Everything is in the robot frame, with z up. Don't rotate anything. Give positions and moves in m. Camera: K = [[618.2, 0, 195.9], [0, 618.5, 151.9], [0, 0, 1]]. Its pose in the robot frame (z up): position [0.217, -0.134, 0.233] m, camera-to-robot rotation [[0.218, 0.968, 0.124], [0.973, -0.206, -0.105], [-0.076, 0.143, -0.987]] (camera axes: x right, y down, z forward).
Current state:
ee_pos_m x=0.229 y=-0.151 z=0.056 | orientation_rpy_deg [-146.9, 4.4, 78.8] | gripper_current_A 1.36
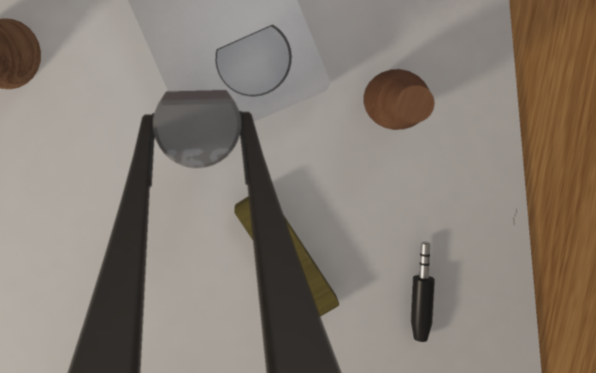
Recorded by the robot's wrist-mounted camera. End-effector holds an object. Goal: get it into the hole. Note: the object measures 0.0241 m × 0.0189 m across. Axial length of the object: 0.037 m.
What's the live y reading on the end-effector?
-0.151 m
